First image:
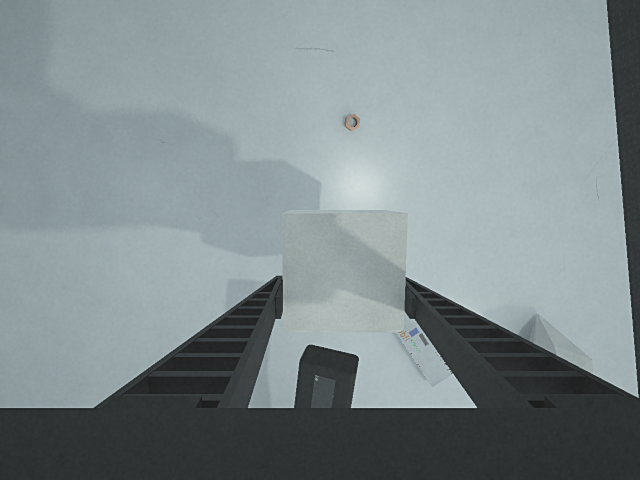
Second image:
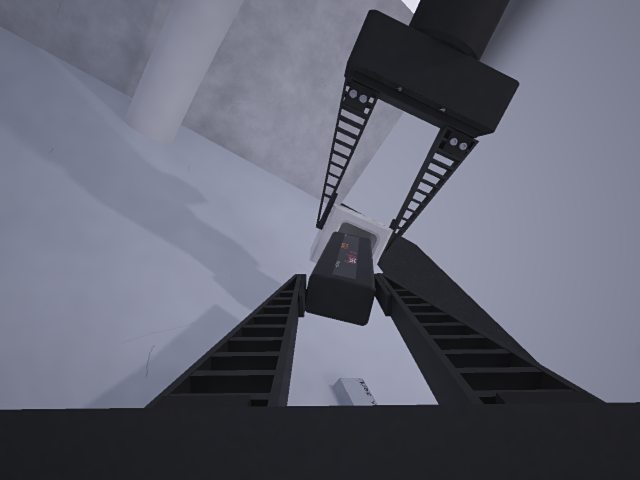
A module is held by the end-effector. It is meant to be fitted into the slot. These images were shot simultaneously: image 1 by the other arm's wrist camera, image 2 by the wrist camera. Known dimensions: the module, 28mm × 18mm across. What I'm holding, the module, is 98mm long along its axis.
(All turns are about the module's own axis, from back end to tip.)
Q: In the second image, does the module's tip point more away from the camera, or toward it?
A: Away
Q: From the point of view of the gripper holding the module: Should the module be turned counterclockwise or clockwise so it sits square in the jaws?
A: Counterclockwise
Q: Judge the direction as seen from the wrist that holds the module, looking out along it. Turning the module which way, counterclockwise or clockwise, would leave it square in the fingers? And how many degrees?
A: Counterclockwise, 11°
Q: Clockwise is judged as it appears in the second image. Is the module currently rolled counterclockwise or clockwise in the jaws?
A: Clockwise
